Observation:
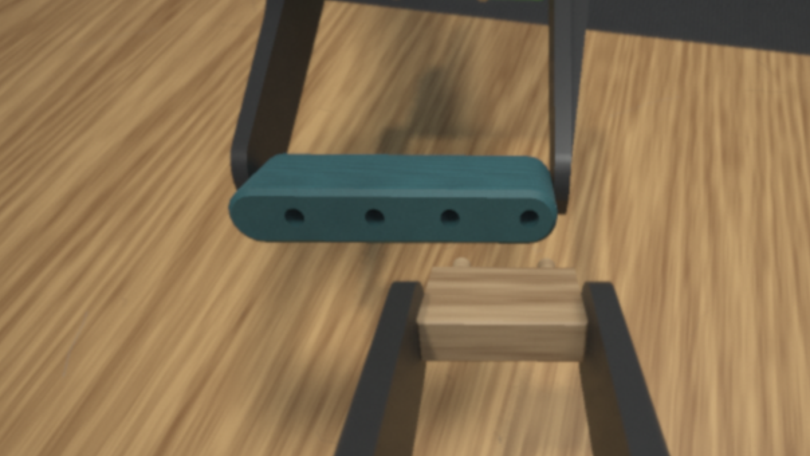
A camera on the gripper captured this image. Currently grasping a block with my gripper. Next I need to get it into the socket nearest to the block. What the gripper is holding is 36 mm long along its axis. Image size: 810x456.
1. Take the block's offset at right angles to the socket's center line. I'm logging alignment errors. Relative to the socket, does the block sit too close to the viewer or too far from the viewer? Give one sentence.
It sits too far from the viewer.

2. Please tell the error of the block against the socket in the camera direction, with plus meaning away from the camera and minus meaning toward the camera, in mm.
+5.8 mm

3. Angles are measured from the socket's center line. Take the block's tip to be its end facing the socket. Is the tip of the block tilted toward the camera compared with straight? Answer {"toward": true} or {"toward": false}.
{"toward": false}

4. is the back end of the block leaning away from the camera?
no

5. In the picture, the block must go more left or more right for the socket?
More left

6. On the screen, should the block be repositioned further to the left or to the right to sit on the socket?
It should be repositioned further to the left.

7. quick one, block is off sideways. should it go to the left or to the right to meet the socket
to the left
